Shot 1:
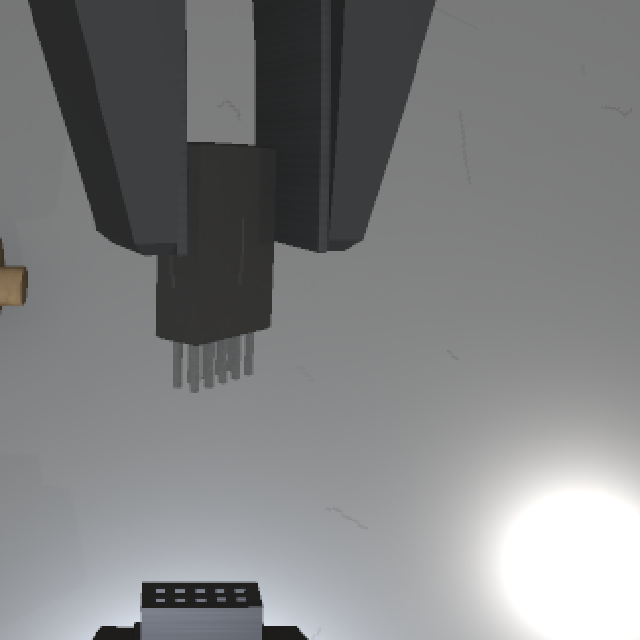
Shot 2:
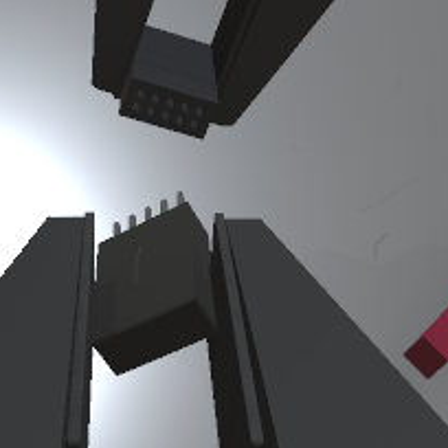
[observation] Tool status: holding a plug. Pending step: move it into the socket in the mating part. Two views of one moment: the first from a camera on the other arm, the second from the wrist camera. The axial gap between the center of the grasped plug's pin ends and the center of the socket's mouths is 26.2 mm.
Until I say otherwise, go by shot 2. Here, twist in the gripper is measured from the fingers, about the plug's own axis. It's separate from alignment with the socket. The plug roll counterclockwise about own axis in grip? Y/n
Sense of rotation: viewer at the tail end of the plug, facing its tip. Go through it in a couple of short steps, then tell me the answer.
Across its tip, its midline runs from (119, 232) to (186, 199)
Square in the fingers, that would run from (113, 215) to (191, 216)
So it's rolled about 31° counterclockwise
Answer: Yes
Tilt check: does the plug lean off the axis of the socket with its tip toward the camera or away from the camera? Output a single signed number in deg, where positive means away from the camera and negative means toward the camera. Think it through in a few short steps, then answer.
If it were straight, the plug would be seen about 35° from end-on
It's seen about 31° from end-on
Its tail end leans 35 - 31 = 4° toward the camera, so its tip points away from the camera
Answer: 4
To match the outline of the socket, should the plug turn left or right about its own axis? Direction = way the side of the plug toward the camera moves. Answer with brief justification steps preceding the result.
Across its tip, its midline runs from (119, 232) to (186, 199)
Matched to the socket, that would run from (115, 205) to (189, 226)
So it's rolled about 48° left
Answer: Right
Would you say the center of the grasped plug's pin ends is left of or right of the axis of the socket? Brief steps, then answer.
Tip at (152, 215), socket at (168, 109)
Gap along the axis ≈ 26.2 mm
Pushed straight in, it lands at (153, 125)
Its miss has a component of 14.7 px left
Scale that way ≈ 6.03 px/mm
Offset = 14.7 / 6.03 = 2.4 mm
Answer: Left
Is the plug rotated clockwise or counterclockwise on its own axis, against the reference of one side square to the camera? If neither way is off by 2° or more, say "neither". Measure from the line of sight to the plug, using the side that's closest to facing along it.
Counterclockwise
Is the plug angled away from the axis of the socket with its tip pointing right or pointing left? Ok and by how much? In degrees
Left, 1°
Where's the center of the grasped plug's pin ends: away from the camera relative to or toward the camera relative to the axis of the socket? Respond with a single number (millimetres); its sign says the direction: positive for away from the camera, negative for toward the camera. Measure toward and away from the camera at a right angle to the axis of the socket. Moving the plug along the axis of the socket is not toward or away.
3.0
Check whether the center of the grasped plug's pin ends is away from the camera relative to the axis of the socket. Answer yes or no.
Yes
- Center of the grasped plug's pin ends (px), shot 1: (214, 381)
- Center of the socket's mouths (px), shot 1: (200, 594)
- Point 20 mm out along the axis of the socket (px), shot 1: (203, 439)
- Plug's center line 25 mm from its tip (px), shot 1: (218, 167)
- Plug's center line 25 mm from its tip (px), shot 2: (154, 325)
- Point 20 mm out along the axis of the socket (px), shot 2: (169, 174)
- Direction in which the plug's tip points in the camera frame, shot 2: [0.02, -0.37, 0.93]
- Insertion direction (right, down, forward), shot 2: [0.04, -0.44, 0.90]
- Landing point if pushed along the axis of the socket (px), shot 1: (210, 581)
